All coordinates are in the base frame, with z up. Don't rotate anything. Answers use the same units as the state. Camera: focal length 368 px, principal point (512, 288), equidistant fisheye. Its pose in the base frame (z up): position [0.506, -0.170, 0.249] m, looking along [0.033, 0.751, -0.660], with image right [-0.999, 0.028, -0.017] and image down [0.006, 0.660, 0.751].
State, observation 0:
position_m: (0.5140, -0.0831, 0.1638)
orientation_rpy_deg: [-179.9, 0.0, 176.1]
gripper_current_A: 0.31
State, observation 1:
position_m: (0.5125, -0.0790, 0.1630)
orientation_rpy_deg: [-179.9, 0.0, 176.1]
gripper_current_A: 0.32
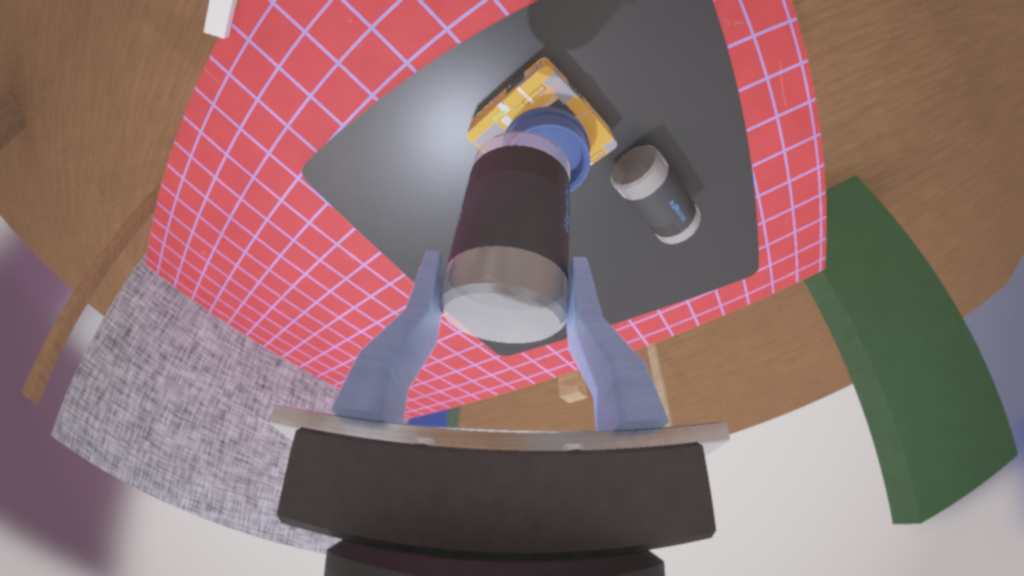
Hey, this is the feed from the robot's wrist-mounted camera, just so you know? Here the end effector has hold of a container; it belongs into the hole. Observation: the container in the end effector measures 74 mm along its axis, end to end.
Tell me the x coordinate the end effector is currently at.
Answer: 0.5125 m
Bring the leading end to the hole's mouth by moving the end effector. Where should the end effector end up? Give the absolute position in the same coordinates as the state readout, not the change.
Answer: (0.4967, -0.0486, 0.1054)
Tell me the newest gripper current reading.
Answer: 0.32 A
